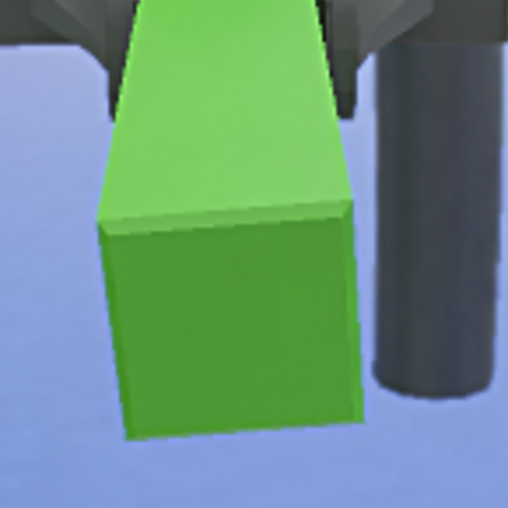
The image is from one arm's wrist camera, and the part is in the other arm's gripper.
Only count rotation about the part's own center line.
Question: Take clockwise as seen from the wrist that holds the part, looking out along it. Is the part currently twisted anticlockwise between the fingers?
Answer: No

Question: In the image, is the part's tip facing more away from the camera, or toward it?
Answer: Toward
